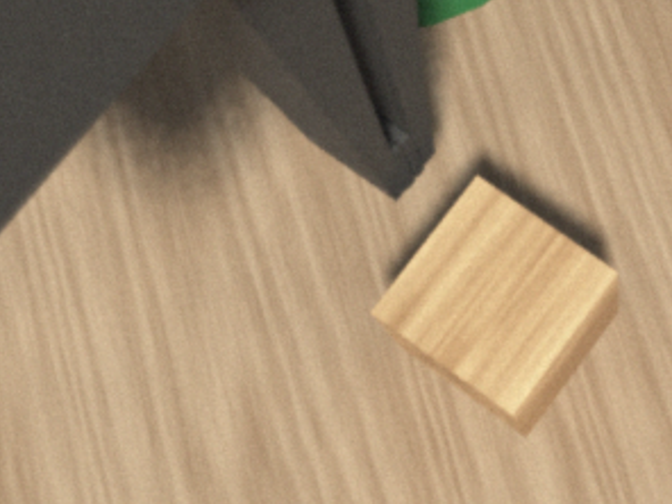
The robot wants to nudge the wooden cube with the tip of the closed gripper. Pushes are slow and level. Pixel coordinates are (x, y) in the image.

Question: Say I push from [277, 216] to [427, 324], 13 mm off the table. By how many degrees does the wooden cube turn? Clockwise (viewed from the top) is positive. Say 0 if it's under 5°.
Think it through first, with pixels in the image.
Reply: In the image, it goes mostly right.
The center of mass is at [502, 312].
The push's line passes below the center of mass.
Pushing right, below the center of mass, turns it counterclockwise.
Answer: -14
